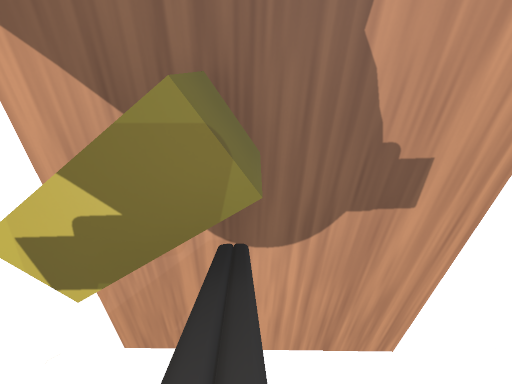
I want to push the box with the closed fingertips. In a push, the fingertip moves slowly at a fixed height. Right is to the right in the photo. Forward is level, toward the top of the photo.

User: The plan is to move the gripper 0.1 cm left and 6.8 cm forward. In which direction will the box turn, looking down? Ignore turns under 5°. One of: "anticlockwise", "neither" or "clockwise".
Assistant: anticlockwise

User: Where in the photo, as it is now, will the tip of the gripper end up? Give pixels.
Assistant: (218, 77)

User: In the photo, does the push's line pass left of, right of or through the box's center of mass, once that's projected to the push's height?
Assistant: Right of it
